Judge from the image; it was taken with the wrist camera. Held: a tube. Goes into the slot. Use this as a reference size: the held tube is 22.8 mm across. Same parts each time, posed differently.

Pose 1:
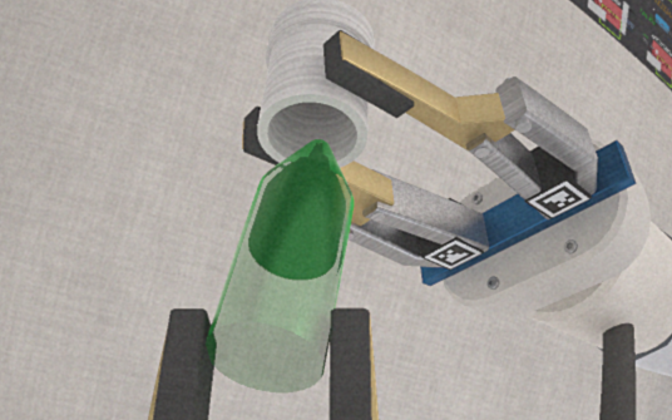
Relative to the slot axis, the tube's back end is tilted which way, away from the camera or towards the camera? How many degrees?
towards, 9°
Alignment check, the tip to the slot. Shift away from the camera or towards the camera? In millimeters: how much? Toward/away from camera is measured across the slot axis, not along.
away, 0.2 mm
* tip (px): (319, 148)
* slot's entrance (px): (312, 135)

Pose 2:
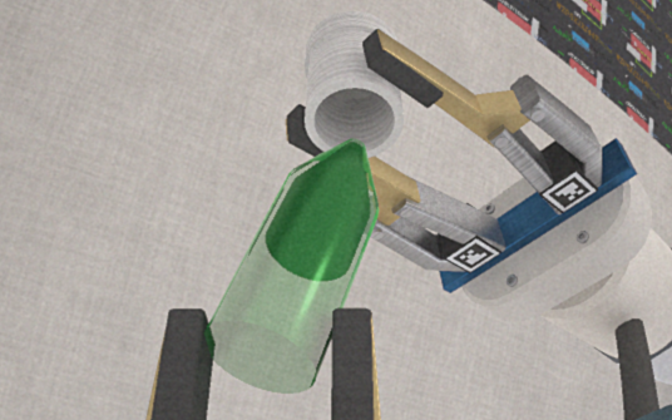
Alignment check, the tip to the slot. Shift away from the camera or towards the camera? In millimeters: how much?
away, 9.5 mm
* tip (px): (355, 147)
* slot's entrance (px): (354, 121)

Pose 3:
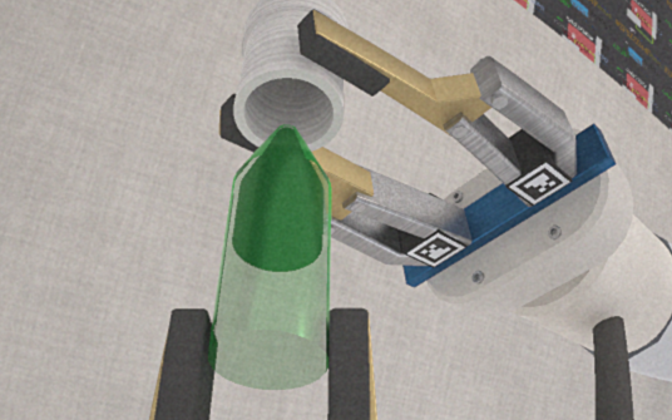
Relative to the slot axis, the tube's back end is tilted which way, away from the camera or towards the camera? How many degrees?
0°
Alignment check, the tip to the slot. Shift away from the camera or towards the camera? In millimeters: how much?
0.0 mm
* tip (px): (286, 132)
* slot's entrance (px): (288, 114)

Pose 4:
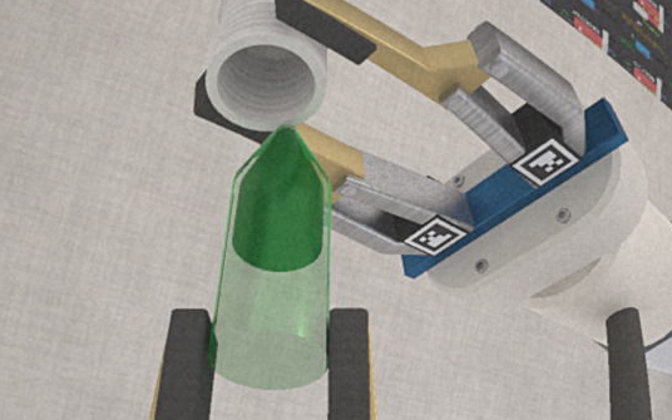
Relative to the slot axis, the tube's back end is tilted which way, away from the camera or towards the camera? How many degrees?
0°
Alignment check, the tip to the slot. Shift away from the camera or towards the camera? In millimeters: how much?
towards, 13.9 mm
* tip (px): (286, 132)
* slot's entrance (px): (265, 85)

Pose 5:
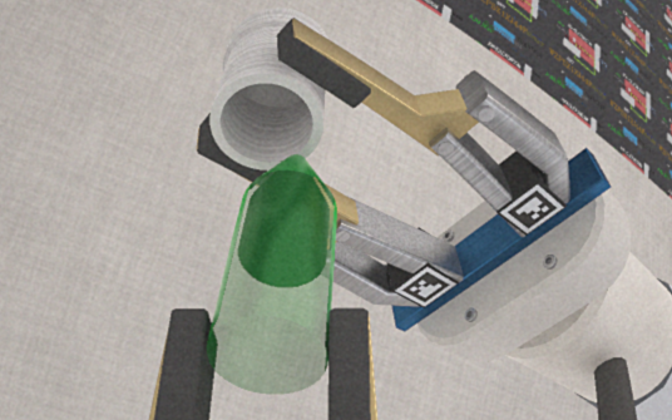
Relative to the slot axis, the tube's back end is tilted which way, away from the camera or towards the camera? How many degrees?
towards, 1°
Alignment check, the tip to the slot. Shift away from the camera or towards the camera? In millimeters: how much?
towards, 10.7 mm
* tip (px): (296, 163)
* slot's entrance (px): (266, 124)

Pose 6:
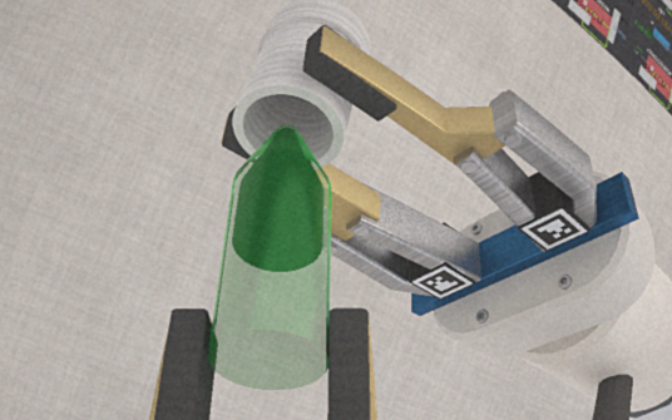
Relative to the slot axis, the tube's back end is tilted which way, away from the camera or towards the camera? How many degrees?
towards, 3°
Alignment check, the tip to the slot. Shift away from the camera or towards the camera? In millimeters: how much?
towards, 0.1 mm
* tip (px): (286, 132)
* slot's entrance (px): (287, 131)

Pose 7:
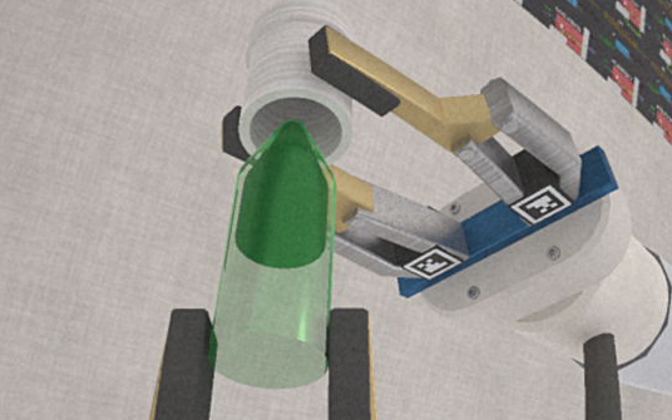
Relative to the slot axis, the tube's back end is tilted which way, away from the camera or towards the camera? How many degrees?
0°
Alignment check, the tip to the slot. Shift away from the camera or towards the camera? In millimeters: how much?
away, 2.4 mm
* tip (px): (293, 126)
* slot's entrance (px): (295, 132)

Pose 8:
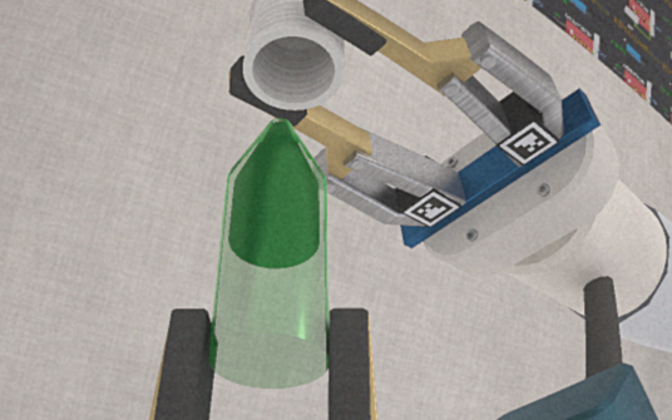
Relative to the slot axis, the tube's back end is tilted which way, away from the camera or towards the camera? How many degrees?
away, 2°
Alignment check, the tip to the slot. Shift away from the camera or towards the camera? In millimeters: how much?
away, 1.9 mm
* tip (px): (279, 126)
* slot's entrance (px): (293, 70)
